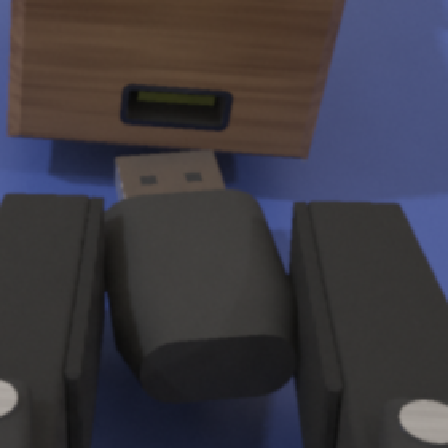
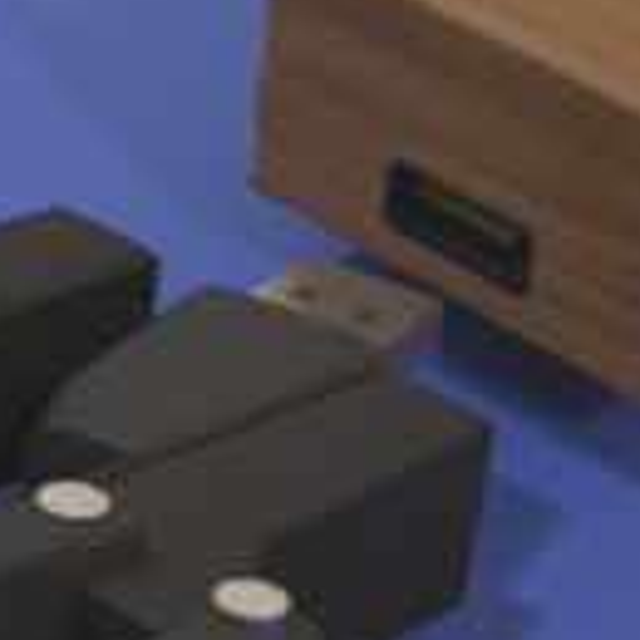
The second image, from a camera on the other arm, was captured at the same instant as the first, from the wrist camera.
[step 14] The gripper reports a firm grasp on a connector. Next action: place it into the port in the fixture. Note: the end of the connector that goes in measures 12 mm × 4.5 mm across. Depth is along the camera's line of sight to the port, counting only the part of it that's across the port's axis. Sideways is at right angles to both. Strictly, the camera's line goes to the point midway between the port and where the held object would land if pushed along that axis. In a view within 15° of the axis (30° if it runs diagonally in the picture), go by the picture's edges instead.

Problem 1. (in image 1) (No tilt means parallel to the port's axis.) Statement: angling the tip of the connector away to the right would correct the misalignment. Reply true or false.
true

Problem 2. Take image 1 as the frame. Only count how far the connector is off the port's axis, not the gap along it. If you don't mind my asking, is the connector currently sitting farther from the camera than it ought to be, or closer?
farther

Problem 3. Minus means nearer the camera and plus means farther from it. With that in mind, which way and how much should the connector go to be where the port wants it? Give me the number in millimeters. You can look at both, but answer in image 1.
-3.3 mm

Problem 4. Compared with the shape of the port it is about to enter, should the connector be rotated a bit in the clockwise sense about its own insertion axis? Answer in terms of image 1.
Yes

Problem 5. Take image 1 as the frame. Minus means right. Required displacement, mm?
-1.8 mm

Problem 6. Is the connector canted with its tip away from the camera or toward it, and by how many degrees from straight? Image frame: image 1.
Tip away from the camera, 4°
